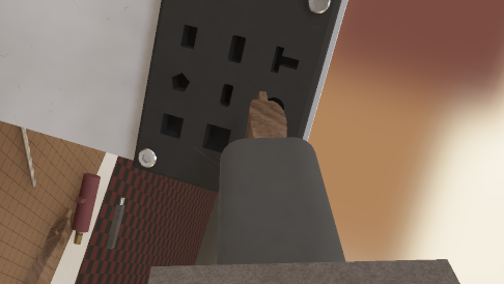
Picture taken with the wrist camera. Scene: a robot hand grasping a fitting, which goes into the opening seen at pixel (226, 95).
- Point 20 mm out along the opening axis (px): (209, 104)
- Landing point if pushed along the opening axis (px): (267, 95)
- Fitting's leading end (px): (261, 100)
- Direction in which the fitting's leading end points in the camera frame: [0.01, -0.54, 0.84]

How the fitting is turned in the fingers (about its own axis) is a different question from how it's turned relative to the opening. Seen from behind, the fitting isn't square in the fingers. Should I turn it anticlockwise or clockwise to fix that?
anticlockwise

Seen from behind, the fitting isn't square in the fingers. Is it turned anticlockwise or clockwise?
clockwise
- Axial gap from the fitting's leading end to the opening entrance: 12.0 mm

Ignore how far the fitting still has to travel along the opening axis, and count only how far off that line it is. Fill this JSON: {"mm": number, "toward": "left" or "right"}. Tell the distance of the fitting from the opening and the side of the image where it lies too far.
{"mm": 13.1, "toward": "right"}

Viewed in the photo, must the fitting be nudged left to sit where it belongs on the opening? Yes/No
Yes
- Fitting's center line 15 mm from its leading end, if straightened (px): (251, 108)

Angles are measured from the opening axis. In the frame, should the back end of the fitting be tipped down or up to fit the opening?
up

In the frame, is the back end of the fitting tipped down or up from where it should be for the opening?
down
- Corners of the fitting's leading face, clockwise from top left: (258, 90), (266, 91), (263, 110), (255, 109)
